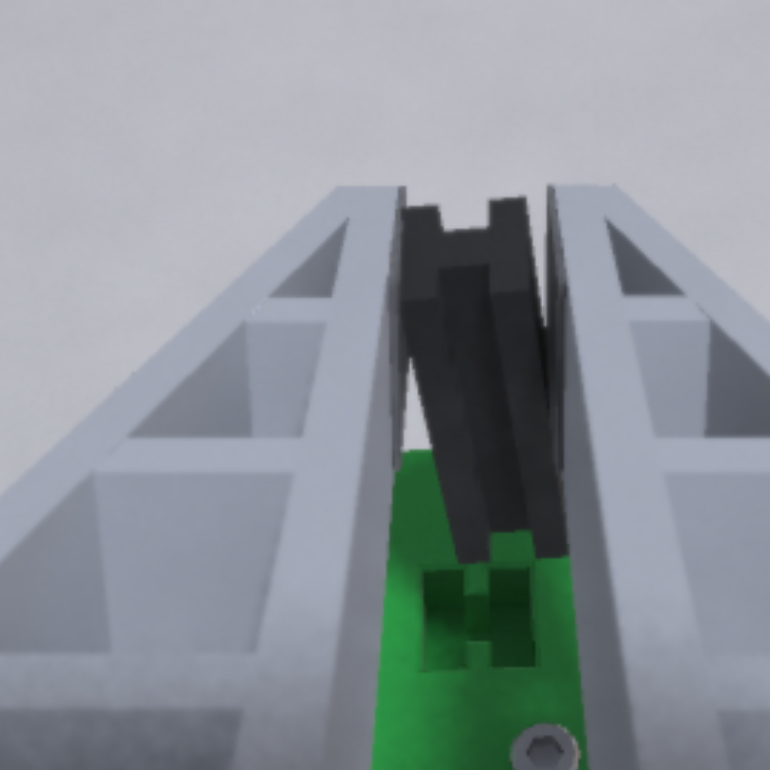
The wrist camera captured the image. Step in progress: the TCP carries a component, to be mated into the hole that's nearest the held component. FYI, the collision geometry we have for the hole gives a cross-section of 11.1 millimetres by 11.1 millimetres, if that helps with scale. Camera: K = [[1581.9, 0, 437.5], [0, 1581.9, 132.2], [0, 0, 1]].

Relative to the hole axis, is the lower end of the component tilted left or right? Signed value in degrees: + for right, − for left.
+5.5

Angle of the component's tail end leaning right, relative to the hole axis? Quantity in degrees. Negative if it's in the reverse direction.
-5.5

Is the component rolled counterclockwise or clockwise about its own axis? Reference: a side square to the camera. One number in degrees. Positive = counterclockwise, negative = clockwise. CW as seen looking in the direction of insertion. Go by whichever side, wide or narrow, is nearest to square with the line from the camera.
-7.6

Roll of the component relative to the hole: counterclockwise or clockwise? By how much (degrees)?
1.4° clockwise

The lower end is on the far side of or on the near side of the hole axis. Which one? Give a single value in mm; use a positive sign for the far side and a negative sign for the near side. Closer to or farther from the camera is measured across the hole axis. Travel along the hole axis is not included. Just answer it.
-3

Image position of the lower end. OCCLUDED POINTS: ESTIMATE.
[512, 513]

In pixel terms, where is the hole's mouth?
[477, 614]

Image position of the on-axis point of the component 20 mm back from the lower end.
[485, 369]

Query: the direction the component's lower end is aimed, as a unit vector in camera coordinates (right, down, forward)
[0.14, 0.74, 0.66]

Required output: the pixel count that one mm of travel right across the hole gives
10.1

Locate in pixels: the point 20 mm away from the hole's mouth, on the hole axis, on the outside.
[471, 493]

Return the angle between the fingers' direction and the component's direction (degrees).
68.4

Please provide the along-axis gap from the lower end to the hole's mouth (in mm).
21

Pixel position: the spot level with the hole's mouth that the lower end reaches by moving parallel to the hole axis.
[514, 638]

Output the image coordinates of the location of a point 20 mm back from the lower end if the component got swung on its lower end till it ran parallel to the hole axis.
[509, 366]
